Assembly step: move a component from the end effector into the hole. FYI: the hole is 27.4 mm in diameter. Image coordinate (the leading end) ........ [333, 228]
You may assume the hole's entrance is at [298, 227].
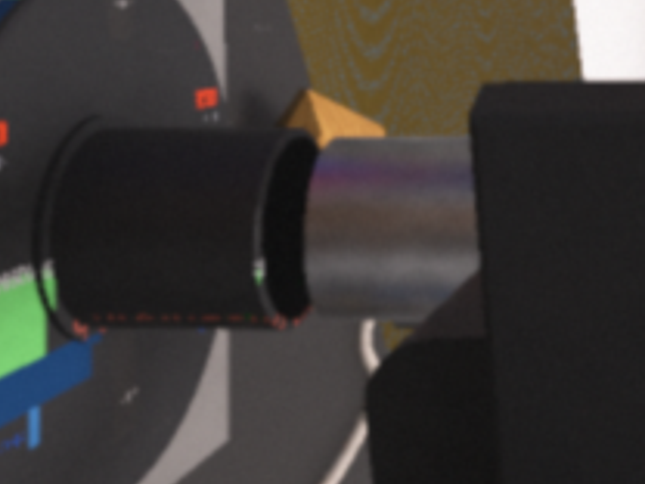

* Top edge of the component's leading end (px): [338, 137]
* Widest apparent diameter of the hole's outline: 185 px
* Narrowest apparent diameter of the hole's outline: 68 px
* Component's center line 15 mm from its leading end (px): [433, 228]
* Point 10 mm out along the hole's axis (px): [363, 227]
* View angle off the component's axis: 73.5°
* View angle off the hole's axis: 69.0°
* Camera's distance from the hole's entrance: 19.4 cm
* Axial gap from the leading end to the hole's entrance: 5.5 mm
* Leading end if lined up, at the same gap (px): [334, 227]

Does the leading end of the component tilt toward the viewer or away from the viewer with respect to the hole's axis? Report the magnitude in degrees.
Toward, 3.0°

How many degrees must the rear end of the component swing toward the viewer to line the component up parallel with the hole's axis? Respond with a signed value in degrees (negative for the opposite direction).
3.0
